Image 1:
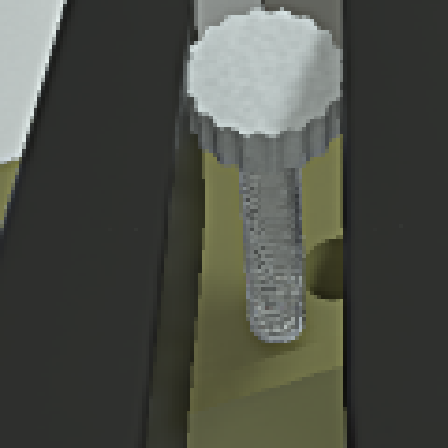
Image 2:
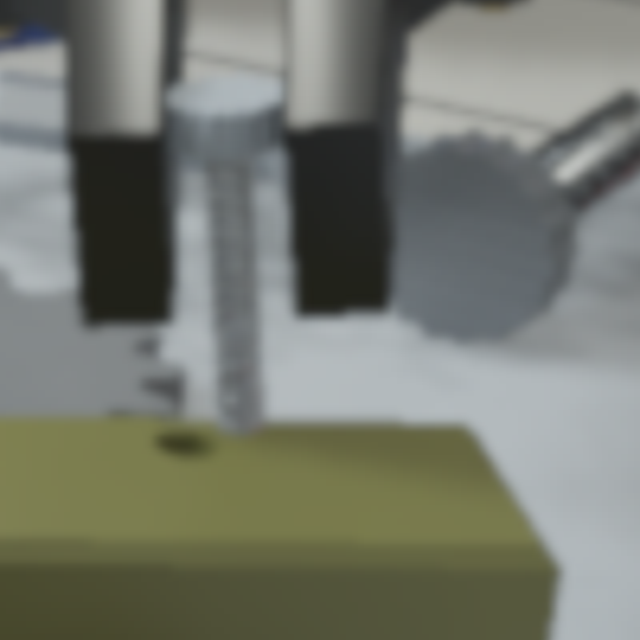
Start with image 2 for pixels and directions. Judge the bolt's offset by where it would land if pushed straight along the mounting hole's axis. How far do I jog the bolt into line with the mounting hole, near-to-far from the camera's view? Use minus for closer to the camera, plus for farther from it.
-5 mm
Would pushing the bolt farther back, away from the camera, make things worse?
Yes
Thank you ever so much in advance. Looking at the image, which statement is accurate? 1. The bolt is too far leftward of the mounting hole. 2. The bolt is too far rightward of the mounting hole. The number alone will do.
2
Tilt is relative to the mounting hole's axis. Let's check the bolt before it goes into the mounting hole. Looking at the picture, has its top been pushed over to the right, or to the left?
Left
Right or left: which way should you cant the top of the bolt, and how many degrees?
Right, 9 degrees
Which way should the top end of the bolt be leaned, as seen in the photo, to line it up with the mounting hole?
Right
